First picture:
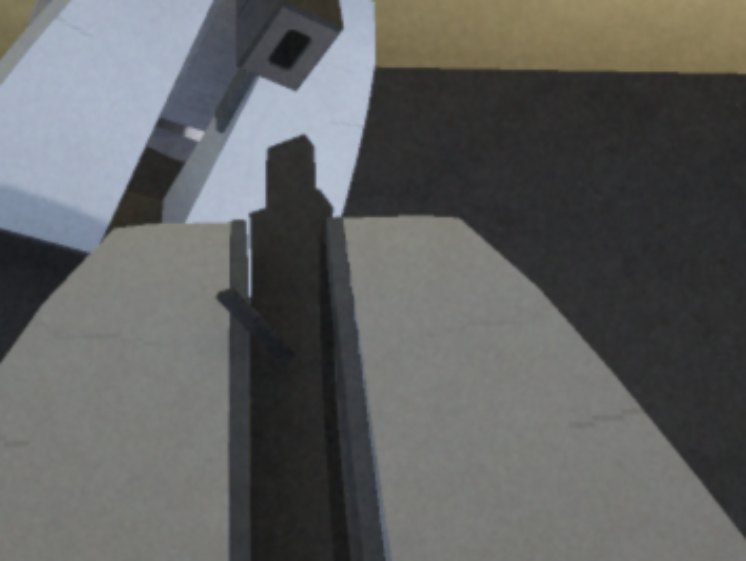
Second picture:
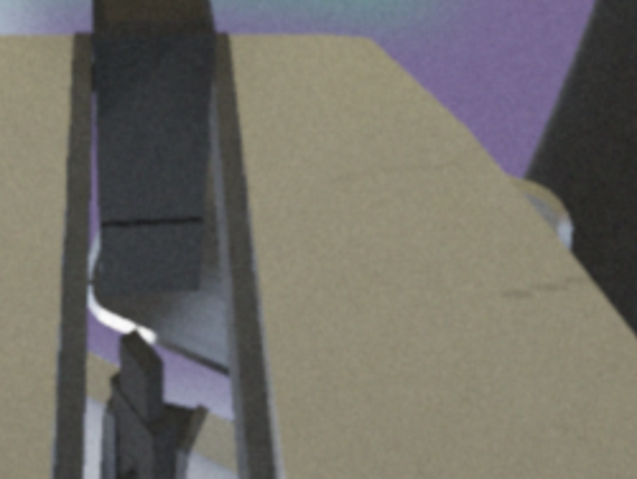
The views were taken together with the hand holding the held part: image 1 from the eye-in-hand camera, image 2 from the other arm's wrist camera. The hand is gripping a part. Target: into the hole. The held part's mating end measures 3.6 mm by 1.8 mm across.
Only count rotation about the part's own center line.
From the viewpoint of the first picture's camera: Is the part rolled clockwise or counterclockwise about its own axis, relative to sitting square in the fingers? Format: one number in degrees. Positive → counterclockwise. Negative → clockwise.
28.0
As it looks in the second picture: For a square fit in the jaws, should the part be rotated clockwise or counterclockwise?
Counterclockwise
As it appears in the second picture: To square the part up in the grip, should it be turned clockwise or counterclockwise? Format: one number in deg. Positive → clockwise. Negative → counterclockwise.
-28.0
